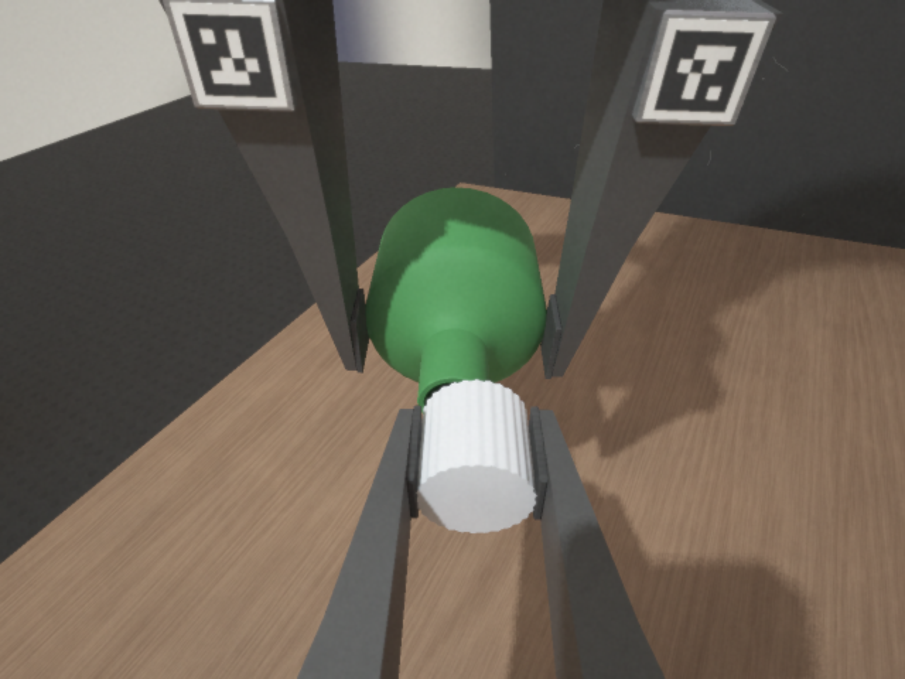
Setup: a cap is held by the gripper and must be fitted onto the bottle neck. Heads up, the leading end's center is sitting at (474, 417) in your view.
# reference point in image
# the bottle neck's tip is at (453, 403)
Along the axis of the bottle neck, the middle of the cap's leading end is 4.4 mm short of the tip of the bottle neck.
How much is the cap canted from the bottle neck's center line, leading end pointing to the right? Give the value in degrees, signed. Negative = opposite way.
0
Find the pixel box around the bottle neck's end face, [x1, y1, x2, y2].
[417, 377, 489, 427]
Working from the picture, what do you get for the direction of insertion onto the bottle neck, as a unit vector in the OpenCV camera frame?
[0.02, -0.65, 0.76]
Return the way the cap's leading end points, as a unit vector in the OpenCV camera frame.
[0.02, -0.65, 0.76]
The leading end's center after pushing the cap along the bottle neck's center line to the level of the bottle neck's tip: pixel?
(474, 403)
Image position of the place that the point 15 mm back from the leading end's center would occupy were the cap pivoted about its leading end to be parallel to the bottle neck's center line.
(475, 468)
